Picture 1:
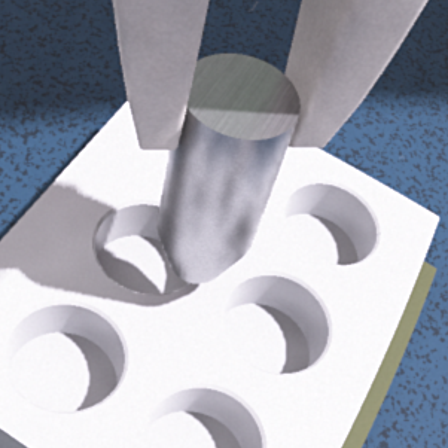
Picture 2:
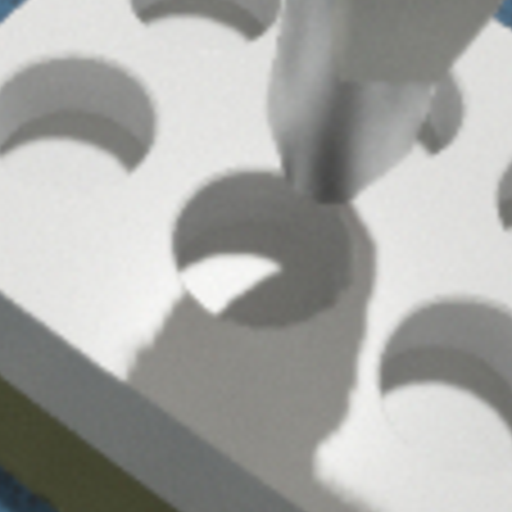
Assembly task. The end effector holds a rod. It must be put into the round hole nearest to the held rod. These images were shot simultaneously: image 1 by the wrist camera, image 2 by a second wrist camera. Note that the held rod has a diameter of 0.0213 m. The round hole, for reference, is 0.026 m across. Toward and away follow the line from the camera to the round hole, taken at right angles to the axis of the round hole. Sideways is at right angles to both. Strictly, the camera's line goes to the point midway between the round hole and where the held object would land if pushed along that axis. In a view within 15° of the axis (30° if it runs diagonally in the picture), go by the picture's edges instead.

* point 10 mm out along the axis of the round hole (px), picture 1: [155, 220]
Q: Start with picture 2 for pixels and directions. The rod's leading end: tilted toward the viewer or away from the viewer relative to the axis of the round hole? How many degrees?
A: away, 2.0 degrees
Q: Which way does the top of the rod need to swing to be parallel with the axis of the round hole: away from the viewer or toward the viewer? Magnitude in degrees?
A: away, 2.0 degrees
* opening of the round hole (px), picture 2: [263, 243]
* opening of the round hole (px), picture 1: [149, 245]
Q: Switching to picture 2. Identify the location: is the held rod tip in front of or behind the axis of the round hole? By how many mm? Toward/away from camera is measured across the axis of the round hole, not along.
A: behind, 10.8 mm
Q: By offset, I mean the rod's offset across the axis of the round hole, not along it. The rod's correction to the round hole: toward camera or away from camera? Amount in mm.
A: Toward camera, 10.8 mm.
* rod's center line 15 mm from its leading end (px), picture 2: [345, 102]
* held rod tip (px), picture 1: [196, 259]
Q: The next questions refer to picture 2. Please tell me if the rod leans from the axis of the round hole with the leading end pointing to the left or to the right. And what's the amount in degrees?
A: left, 0.6 degrees
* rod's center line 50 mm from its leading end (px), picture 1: [239, 100]
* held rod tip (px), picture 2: [326, 165]
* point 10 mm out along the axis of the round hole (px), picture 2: [272, 204]
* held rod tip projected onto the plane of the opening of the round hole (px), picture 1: [190, 276]
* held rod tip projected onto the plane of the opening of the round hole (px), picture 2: [318, 194]
